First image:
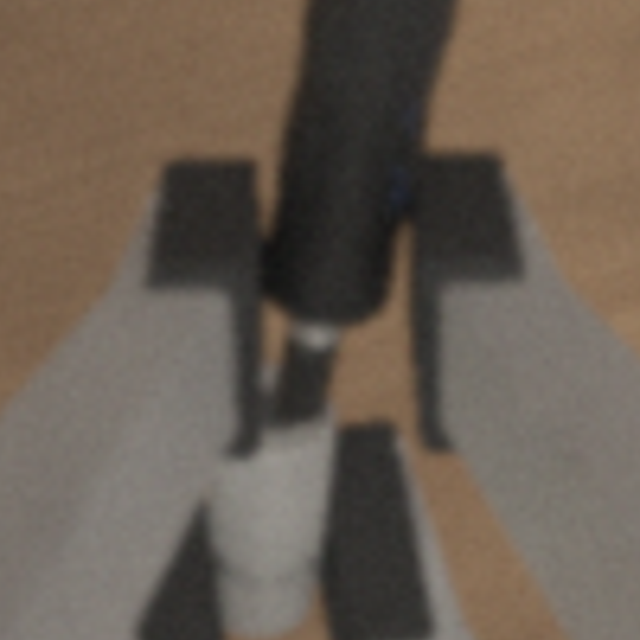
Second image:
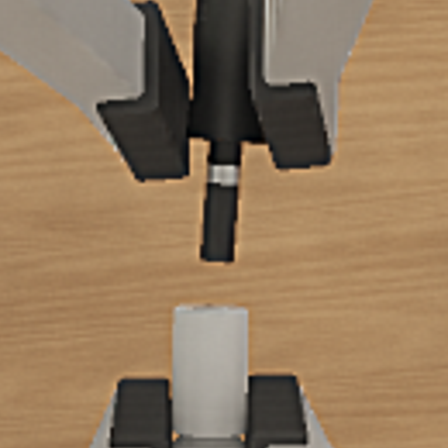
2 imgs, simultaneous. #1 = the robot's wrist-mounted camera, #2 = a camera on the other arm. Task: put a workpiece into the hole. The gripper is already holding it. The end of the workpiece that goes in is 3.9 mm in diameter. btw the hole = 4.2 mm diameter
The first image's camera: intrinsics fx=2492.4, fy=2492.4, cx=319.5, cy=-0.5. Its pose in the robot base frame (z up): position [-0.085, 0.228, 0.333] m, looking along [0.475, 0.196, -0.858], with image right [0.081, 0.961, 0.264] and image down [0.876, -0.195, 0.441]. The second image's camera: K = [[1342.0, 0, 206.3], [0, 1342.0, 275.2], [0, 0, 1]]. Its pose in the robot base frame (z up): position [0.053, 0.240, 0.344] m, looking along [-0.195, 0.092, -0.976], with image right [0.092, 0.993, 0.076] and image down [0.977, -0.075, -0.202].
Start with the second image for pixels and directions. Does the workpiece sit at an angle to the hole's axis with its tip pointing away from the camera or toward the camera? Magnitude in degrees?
1° away
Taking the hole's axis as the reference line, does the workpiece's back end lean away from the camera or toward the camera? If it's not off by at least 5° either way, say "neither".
neither
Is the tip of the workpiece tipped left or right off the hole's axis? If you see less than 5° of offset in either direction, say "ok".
ok
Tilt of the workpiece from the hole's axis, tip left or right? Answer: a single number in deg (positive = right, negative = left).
-3
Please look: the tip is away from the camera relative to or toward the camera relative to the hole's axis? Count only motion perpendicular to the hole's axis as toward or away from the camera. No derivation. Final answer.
Toward
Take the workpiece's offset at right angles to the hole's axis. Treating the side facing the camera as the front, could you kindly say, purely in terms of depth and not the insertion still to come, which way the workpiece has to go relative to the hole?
Toward the back
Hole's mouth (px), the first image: (275, 408)
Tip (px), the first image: (298, 405)
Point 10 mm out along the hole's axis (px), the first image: (284, 317)
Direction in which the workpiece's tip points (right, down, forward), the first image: [-0.13, 0.73, 0.67]
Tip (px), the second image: (216, 261)
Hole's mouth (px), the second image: (211, 307)
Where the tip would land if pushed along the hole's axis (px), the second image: (216, 311)
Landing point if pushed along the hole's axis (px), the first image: (293, 455)
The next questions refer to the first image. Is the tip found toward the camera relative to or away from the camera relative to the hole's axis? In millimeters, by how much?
4.0 mm toward
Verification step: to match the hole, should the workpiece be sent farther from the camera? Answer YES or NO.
YES
